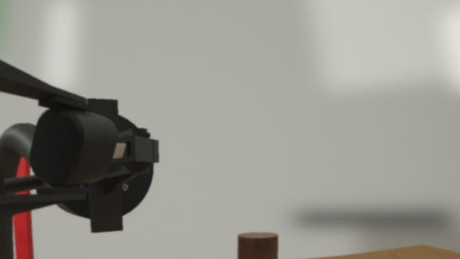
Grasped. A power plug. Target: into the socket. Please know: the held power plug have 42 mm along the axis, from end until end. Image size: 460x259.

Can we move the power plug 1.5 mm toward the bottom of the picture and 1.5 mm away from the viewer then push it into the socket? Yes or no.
No. Swing the power plug's rear end 4° toward the top of the picture and 5° away from the viewer, pivoting on its tip. Turn it 23° anticlockwise, as seen from its rear end. Then make that move, and guide it straight in.
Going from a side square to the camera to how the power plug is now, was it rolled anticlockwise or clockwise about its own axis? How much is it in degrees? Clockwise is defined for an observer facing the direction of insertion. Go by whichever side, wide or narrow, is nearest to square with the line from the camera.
Clockwise, 20°
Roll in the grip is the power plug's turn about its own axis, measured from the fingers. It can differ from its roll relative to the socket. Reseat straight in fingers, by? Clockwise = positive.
-23°
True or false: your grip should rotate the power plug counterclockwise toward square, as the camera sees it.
True
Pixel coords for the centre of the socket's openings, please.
(117, 149)
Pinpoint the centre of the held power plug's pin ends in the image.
(111, 145)
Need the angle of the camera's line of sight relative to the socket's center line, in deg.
35°
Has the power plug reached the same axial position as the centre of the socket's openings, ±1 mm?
No
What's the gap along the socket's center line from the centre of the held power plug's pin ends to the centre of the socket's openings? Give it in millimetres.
7.5 mm
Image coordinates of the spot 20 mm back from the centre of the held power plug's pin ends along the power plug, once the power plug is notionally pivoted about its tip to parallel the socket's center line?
(83, 142)
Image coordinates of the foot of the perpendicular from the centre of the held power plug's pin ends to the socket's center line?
(108, 148)
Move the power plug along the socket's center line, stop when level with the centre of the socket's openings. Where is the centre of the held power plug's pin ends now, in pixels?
(120, 147)
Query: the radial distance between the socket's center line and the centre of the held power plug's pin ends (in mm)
2.2 mm
